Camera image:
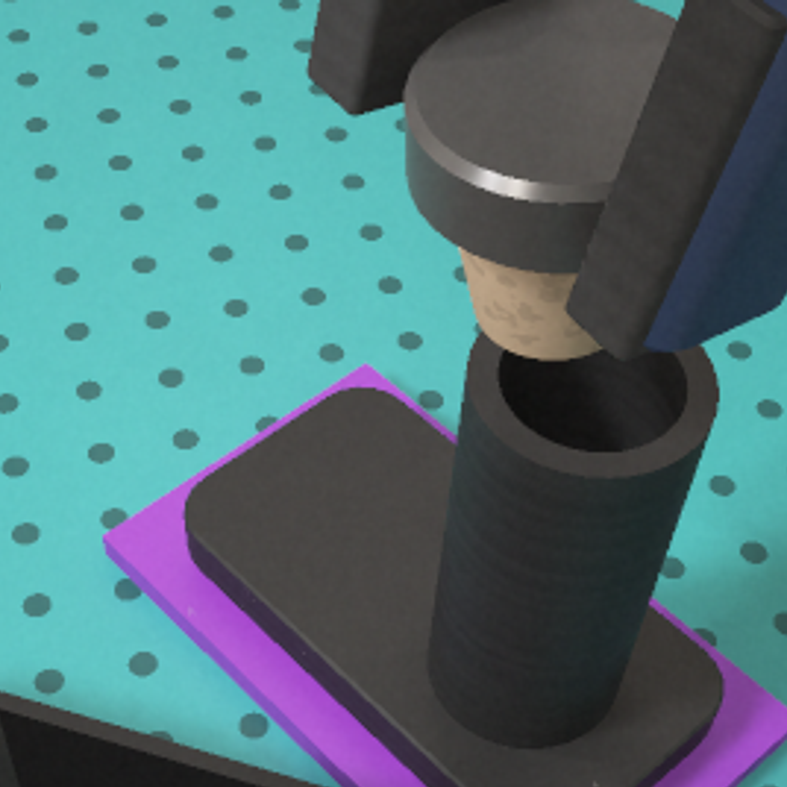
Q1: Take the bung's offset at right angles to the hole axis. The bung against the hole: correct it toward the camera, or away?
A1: away

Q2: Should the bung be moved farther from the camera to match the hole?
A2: Yes

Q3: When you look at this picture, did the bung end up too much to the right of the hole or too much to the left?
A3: left

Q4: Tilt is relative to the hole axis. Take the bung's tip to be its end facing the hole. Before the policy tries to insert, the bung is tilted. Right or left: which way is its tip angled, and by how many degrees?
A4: Right, 5 degrees

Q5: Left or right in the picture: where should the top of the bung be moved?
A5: Right
